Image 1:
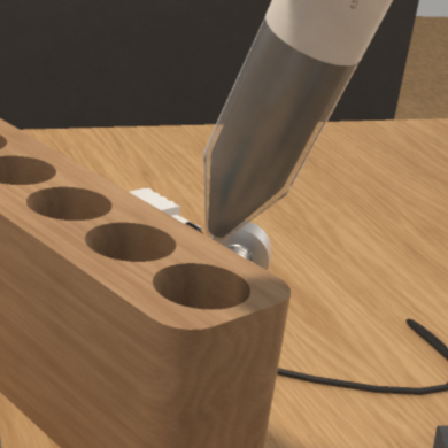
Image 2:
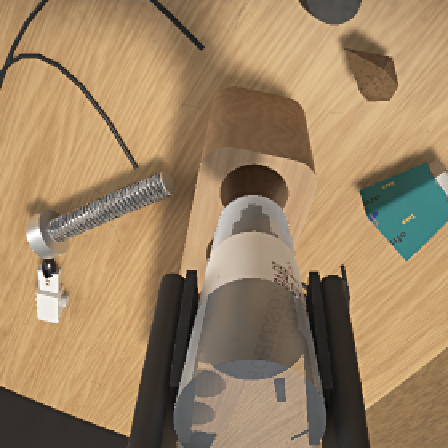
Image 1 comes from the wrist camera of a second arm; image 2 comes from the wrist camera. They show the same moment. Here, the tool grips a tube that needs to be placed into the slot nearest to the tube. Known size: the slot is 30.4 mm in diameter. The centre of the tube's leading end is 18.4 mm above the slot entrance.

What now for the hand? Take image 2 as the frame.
Tilt the tube's tail end 19.1 degrees away from the camera, pivoting on its tip. Move the tube 3 mm away from the camera. Then guide it straight in.
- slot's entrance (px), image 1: (201, 285)
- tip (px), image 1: (215, 233)
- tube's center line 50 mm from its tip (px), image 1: (285, 92)
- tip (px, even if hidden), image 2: (253, 213)
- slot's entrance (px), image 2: (254, 194)
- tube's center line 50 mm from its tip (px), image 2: (252, 255)
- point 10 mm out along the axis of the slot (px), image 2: (253, 206)
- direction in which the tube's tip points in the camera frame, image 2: [0.07, -0.37, 0.92]
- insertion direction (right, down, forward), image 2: [0.07, -0.66, 0.75]
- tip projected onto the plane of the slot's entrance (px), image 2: (253, 189)
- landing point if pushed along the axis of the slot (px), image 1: (208, 288)

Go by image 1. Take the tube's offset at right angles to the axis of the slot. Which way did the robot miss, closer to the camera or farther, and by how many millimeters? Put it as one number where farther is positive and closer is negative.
-1 mm
